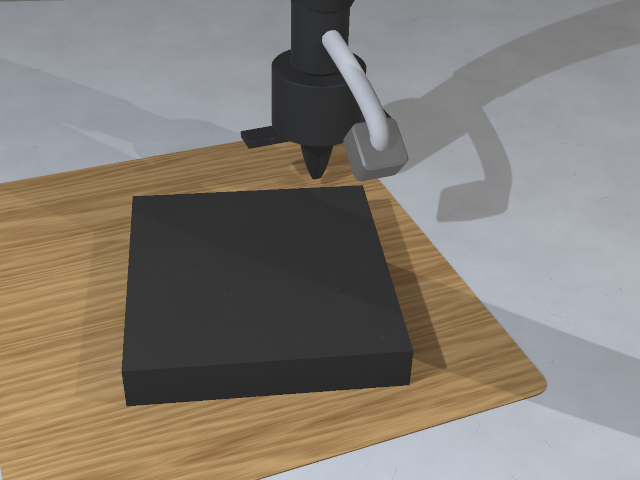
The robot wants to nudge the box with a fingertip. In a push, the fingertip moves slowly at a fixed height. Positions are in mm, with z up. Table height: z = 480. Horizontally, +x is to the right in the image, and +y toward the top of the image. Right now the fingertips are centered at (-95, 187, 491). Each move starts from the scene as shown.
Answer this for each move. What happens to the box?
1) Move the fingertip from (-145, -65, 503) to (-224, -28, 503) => It slides, and turns clockwise by about 15° (seen from above).
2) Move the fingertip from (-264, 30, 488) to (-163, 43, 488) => It slides along with almost no turn.
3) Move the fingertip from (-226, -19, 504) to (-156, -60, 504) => It slides, and turns counterclockwise by about 25° (seen from above).
